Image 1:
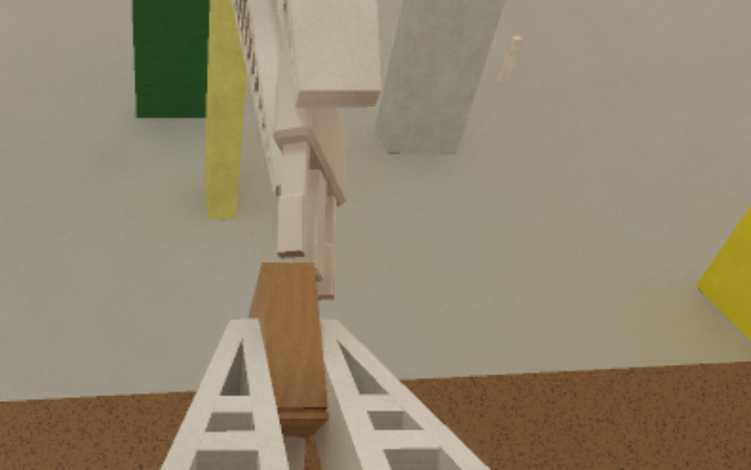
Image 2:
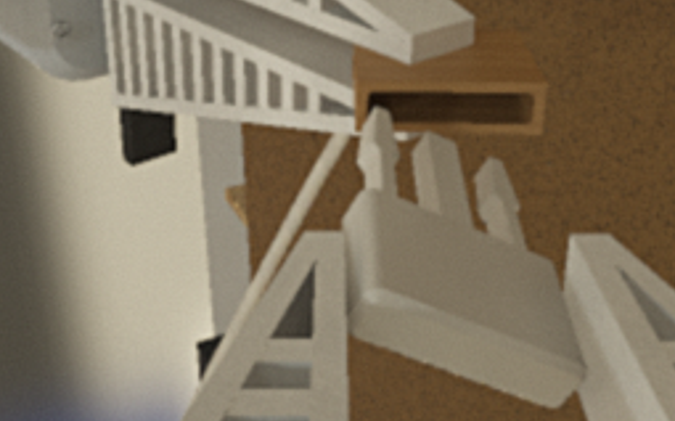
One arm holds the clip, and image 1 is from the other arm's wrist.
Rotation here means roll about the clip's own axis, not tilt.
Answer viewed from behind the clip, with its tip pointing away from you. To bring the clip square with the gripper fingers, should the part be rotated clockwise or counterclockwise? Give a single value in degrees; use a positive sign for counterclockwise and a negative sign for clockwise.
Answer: 25.9
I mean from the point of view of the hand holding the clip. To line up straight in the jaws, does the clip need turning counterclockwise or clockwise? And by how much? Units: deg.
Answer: counterclockwise, 25.9°
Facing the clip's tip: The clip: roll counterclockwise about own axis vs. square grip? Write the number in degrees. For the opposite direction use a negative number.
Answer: 25.9
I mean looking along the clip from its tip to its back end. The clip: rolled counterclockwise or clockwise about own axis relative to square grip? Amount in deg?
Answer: counterclockwise, 25.9°
